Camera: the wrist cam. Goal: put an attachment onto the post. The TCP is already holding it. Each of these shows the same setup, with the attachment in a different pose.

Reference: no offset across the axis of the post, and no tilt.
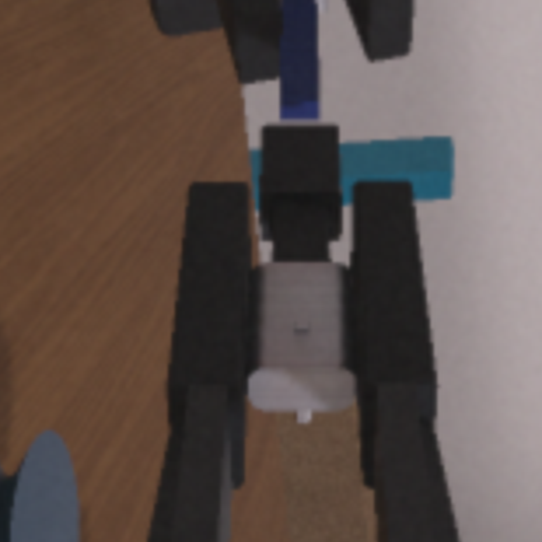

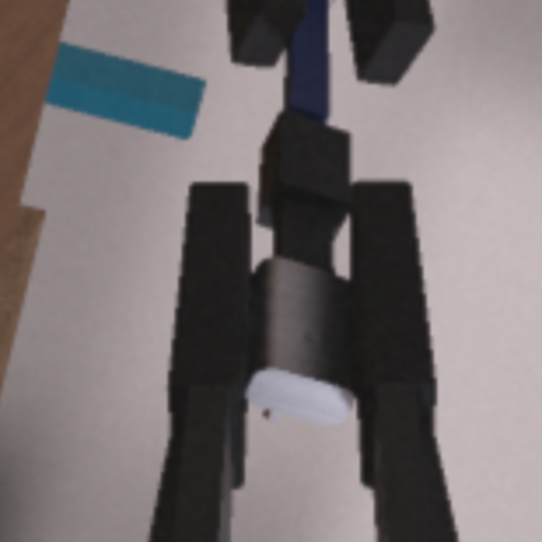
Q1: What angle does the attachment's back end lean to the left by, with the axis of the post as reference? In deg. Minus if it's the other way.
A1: 0
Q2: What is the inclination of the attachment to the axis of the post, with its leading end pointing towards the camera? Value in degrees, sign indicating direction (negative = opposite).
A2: 0
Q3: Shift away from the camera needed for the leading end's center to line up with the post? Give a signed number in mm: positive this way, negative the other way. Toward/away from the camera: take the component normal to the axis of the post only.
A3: -0.1
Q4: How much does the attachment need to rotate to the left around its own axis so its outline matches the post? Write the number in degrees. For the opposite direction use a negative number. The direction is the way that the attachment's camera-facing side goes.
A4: 0
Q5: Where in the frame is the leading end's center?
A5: (305, 140)
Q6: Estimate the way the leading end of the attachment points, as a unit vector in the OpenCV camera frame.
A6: [0.02, -0.53, 0.85]
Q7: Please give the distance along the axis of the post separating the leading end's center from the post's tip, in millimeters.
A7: 5.3 mm

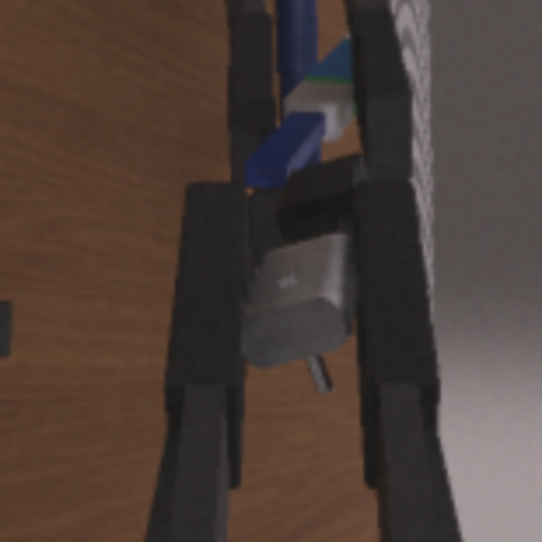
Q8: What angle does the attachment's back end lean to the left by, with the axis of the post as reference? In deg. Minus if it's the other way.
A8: -4
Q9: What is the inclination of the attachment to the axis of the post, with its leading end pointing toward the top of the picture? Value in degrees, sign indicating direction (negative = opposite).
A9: 4
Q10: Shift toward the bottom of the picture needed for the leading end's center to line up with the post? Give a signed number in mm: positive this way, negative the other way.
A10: -0.9
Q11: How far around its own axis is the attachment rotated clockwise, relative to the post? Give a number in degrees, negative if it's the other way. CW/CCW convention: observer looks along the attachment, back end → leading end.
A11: -20
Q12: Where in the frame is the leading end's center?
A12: (333, 186)
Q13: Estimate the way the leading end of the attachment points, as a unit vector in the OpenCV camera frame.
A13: [0.13, -0.21, 0.97]
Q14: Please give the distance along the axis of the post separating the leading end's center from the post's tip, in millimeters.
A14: 1.1 mm

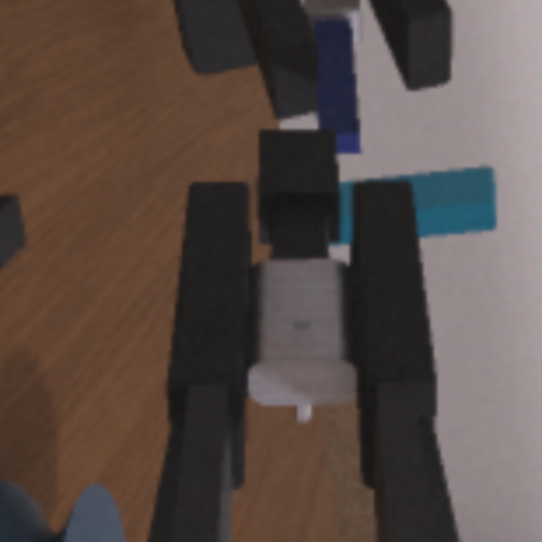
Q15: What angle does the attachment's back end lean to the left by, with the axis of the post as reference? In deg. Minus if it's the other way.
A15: -1
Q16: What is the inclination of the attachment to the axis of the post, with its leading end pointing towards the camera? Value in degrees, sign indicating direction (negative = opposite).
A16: -1
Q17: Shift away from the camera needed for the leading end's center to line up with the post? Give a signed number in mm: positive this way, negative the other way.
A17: -0.1
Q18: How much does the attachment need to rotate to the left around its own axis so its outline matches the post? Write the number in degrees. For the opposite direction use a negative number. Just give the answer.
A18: 3
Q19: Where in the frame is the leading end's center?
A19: (297, 152)
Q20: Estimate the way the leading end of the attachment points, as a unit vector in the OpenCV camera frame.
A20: [-0.01, -0.45, 0.89]
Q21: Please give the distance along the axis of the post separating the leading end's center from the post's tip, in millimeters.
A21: 1.8 mm

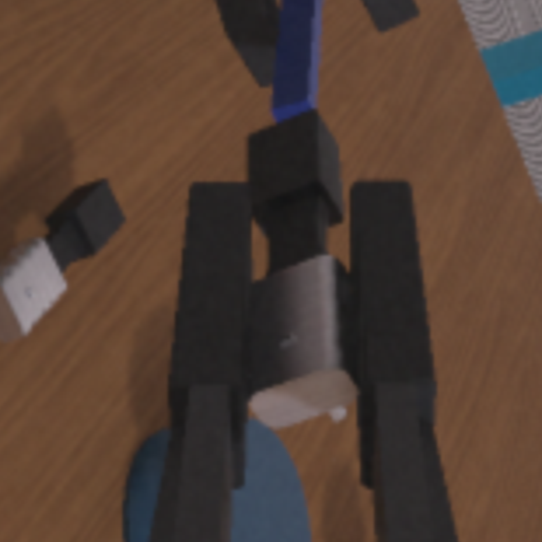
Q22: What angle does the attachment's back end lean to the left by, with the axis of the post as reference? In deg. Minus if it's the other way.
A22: -4
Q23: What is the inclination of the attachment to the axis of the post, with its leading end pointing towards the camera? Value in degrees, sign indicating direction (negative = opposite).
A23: -2
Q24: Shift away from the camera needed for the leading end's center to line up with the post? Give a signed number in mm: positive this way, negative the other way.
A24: 4.6
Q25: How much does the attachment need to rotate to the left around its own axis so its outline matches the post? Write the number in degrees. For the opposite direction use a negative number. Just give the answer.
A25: -5
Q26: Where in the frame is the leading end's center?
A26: (293, 140)
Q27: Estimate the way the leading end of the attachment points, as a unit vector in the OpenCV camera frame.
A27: [-0.03, -0.53, 0.85]
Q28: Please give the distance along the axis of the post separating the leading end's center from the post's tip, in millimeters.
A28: 12.1 mm

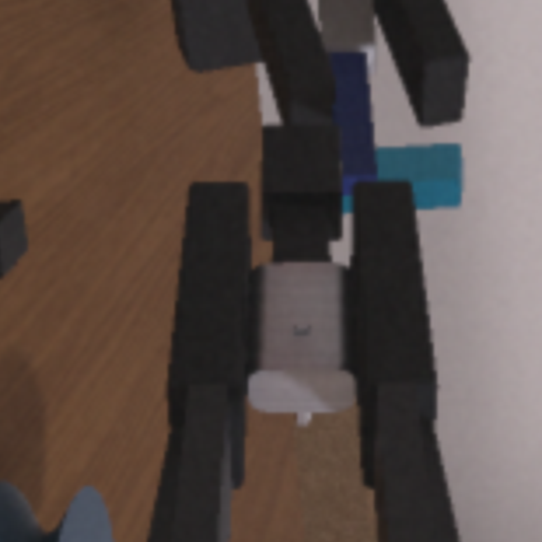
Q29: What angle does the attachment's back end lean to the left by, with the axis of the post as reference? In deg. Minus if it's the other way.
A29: 0
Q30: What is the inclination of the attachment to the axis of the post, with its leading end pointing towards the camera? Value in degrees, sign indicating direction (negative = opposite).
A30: 0
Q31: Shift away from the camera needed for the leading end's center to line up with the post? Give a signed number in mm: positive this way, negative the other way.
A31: 9.2
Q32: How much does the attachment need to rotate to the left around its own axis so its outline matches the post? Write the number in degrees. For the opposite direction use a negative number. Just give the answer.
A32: 0
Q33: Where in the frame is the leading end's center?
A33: (301, 146)
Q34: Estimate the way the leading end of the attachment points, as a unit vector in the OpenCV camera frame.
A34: [0.00, -0.49, 0.87]
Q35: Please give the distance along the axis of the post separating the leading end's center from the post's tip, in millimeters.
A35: 1.6 mm

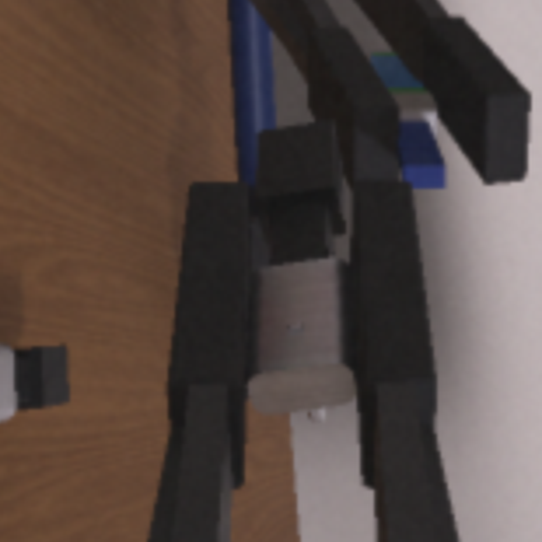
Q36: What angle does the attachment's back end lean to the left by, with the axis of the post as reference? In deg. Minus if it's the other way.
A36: -1
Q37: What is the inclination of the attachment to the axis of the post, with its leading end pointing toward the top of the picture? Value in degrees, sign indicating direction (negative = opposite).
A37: 23
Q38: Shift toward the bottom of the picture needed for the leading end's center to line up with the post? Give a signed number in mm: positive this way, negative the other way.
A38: 5.7
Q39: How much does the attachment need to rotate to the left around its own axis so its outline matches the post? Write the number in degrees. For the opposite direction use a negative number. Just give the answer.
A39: -10
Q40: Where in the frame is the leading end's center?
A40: (300, 147)
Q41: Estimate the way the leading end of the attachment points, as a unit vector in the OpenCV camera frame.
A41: [0.00, -0.48, 0.88]
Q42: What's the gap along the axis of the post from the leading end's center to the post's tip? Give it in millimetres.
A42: Unclear when looking along the axis: probably 1 to 24 mm. A side view would settle it.

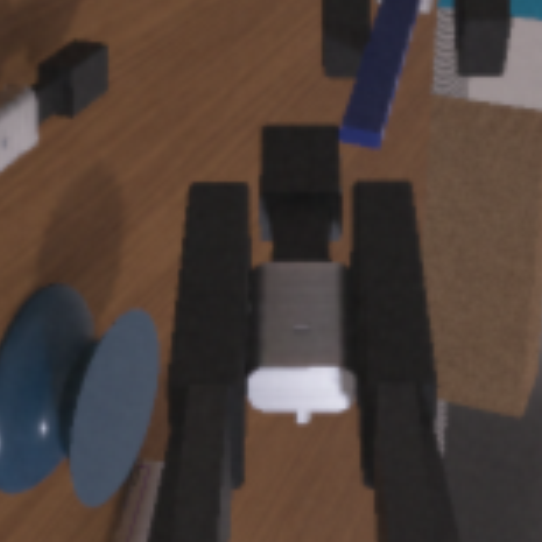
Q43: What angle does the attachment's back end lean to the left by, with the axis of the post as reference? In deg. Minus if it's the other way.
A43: -12
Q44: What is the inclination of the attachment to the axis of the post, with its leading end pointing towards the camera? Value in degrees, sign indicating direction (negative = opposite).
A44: -13
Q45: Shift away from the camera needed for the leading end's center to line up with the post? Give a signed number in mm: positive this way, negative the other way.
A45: 3.0
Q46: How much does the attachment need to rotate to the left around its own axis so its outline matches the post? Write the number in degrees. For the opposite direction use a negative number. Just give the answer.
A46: -3
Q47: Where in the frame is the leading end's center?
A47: (300, 147)
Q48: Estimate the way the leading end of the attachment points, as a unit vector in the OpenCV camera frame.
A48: [0.00, -0.48, 0.88]
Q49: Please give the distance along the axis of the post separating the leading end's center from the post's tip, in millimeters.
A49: 8.9 mm
